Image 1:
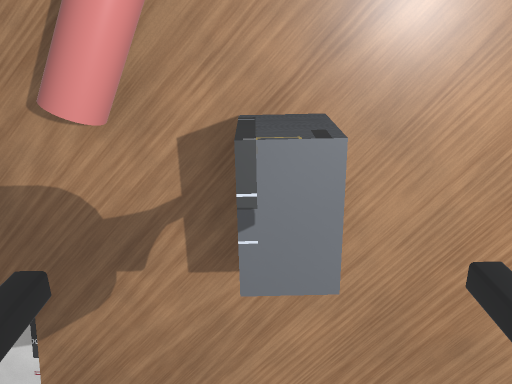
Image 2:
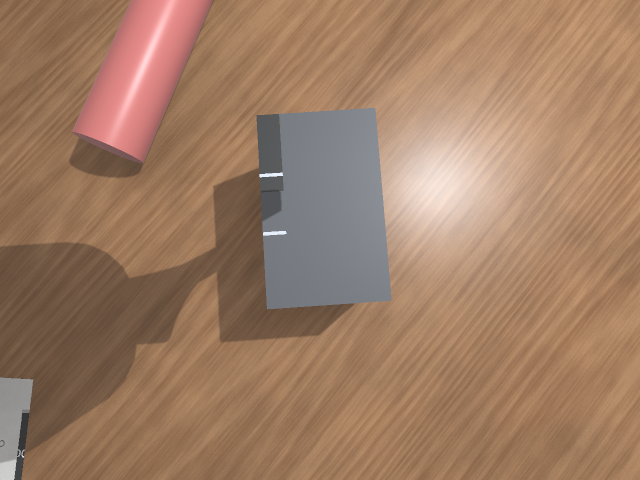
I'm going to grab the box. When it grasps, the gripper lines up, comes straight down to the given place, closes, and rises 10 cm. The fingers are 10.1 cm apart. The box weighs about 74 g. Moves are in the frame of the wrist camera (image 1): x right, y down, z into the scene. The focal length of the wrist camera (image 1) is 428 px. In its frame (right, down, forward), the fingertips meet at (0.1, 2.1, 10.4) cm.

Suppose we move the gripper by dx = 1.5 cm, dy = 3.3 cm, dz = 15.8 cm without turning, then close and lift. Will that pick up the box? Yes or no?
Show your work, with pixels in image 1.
Open fingertips: (199, 283) and (364, 279)
Their height above the table: 3.4 cm
Way in: clear.
Between the pads: nothing. They close 0.9 cm to the side of it.
Answer: No

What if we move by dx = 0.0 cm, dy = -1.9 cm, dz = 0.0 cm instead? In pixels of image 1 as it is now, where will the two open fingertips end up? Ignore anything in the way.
(50, 204) and (466, 196)

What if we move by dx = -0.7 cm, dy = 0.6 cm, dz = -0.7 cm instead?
(7, 318) and (452, 309)
